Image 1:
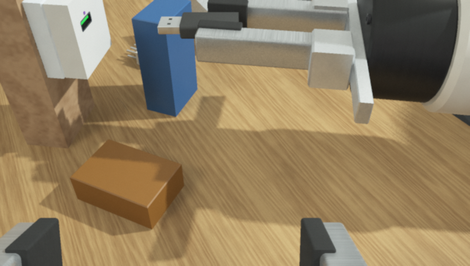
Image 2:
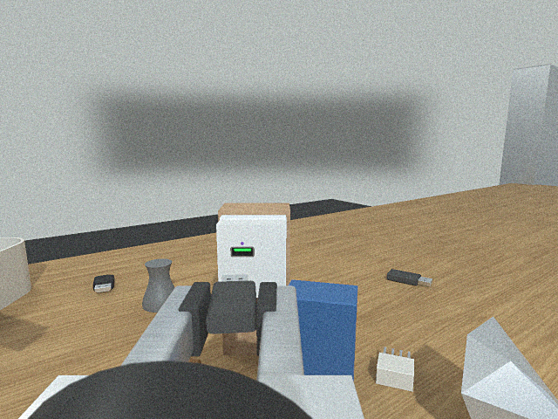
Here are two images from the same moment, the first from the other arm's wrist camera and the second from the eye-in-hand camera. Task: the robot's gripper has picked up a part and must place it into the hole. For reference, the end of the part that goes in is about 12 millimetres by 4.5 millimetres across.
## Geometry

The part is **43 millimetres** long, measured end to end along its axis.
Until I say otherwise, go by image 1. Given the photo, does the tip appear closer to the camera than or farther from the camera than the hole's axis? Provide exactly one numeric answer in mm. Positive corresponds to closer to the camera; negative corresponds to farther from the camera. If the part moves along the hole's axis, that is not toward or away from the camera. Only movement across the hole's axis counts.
-1
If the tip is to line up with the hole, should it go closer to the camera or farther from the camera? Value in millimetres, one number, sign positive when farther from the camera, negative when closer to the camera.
-1
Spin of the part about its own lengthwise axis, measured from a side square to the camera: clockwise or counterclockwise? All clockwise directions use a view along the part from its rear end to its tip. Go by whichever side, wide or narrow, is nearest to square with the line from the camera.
counterclockwise
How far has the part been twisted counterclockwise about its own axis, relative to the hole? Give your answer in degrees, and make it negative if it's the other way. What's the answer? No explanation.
0
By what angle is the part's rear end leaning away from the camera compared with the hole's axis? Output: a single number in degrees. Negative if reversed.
4
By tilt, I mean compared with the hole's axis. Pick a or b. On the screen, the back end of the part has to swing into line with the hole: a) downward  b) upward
a
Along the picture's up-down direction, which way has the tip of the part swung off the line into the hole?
Downward
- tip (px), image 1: (159, 25)
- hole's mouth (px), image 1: (86, 21)
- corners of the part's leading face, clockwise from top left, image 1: (161, 16), (162, 23), (158, 34), (157, 26)
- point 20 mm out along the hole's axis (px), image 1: (121, 23)
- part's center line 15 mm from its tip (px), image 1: (187, 25)
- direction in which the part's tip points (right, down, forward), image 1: [-1.00, -0.01, 0.04]
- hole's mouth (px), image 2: (242, 251)
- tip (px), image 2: (235, 279)
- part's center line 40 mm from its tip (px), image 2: (232, 319)
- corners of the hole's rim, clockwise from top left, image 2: (231, 247), (252, 247), (253, 255), (232, 255)
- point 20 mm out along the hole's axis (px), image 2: (238, 263)
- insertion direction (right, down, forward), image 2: [0.00, -0.20, 0.98]
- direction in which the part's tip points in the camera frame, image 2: [-0.10, -0.18, 0.98]
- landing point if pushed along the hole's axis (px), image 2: (244, 251)
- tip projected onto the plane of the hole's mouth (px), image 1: (86, 20)
